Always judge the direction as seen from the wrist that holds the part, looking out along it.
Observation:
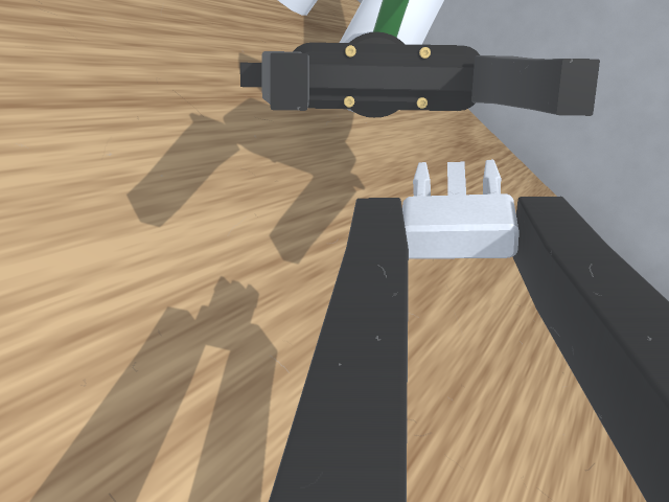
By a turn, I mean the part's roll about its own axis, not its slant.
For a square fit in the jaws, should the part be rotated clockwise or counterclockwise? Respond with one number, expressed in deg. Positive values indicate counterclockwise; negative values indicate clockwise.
-5.2
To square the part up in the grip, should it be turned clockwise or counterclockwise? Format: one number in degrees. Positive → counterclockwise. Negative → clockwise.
-5.2
